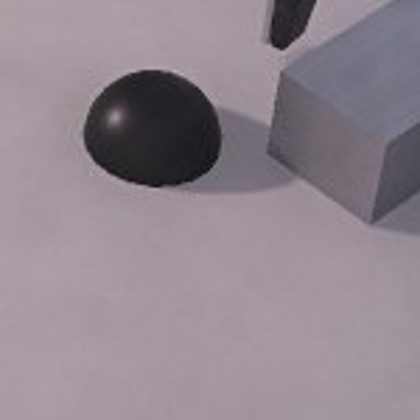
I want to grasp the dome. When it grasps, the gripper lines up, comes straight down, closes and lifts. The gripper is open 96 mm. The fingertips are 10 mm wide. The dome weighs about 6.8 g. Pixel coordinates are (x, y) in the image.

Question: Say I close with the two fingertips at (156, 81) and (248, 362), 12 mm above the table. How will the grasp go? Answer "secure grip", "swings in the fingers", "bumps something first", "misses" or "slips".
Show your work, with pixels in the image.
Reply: Way in: a finger hits the dome at (146, 71).
Answer: bumps something first
